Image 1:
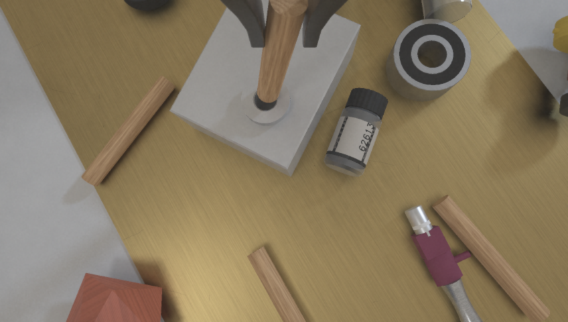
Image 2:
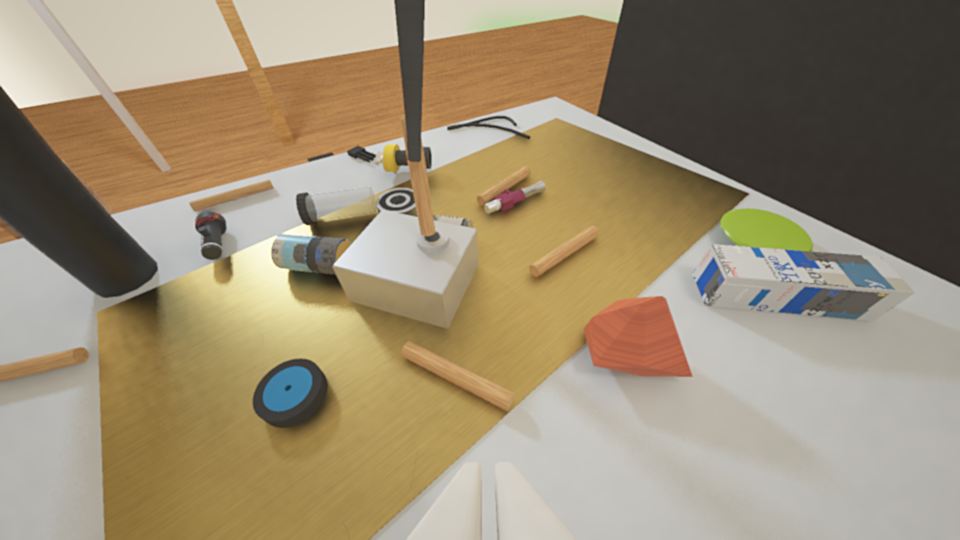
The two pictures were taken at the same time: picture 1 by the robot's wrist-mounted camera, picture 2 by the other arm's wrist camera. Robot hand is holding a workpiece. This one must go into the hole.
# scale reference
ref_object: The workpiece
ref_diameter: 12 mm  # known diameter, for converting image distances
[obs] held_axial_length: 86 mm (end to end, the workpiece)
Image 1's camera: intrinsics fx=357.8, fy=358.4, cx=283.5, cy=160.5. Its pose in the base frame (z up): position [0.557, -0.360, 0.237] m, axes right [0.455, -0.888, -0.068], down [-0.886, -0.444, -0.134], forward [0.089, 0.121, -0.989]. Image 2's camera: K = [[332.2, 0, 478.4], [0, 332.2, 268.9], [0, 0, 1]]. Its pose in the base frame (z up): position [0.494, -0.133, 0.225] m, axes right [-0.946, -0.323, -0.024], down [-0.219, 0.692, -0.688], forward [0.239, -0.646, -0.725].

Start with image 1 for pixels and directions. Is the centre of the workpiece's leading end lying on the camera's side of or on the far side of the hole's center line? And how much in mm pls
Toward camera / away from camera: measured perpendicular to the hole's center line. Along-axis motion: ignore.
far side, 2.2 mm
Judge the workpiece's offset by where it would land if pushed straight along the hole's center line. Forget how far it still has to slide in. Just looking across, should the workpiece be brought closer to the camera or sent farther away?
closer
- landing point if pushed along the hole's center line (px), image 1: (268, 93)
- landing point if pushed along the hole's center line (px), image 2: (428, 235)
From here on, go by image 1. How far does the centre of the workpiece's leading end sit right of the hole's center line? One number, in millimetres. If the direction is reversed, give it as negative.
+2.8
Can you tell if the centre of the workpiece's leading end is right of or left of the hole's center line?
right
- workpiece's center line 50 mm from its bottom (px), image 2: (418, 171)
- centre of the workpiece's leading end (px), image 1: (268, 91)
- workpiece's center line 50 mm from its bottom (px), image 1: (277, 50)
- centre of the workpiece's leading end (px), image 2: (428, 232)
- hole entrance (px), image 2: (432, 236)
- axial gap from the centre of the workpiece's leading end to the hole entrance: 3.2 mm
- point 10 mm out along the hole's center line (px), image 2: (430, 226)
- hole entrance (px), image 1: (265, 99)
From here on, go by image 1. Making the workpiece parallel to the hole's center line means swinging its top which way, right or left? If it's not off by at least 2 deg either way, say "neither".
left
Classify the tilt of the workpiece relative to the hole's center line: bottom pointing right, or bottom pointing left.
left
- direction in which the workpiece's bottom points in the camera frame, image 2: [0.05, 0.81, 0.59]
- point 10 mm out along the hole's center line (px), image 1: (263, 93)
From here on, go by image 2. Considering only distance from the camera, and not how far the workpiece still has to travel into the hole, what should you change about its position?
Move it closer to the camera
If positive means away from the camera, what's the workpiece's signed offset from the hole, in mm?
+2.1 mm
